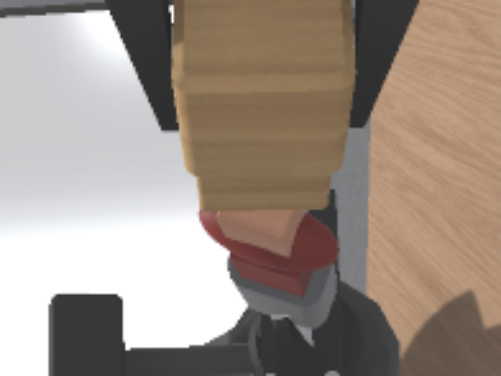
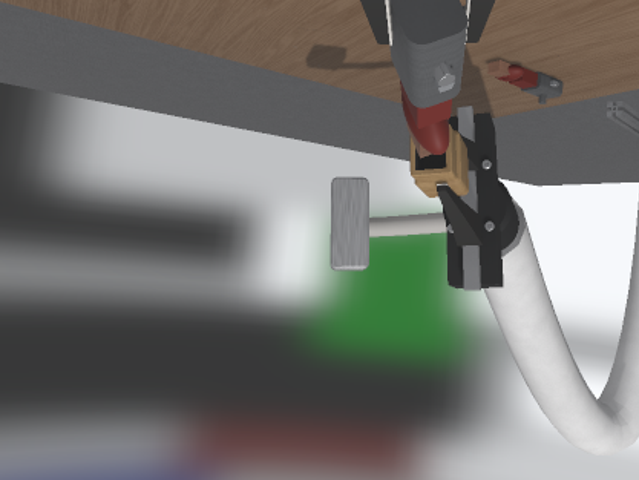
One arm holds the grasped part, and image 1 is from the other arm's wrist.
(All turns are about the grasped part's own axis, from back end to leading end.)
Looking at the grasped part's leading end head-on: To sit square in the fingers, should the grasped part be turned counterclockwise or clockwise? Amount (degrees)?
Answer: counterclockwise, 21 degrees
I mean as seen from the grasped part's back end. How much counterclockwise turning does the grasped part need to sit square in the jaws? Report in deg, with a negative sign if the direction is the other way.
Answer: -21
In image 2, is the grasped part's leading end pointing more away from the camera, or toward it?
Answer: away
